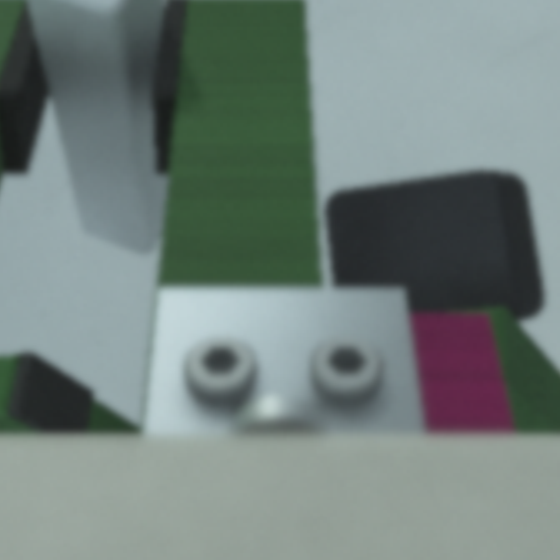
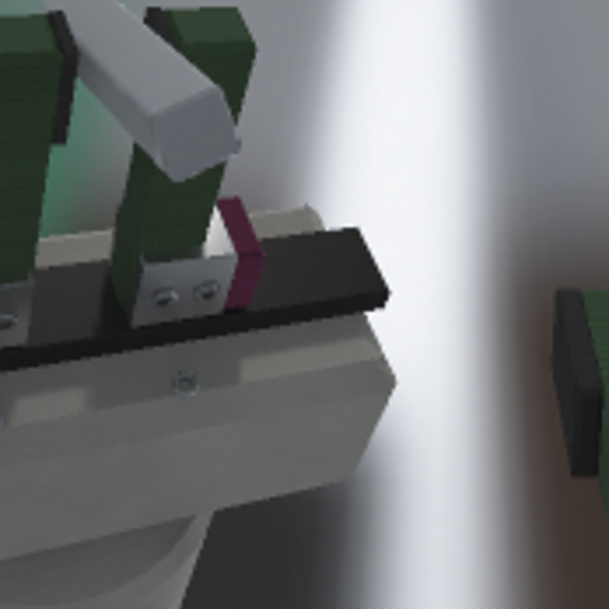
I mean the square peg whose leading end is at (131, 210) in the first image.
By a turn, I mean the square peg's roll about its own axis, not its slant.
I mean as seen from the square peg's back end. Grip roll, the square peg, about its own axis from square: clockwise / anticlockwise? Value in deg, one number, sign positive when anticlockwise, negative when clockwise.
-21.1

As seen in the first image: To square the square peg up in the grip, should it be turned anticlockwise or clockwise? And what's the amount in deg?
anticlockwise, 21.1°

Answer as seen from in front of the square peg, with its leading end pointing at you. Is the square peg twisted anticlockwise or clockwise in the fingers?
anticlockwise

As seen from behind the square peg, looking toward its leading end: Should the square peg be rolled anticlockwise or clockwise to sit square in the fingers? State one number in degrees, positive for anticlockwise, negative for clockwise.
+21.1
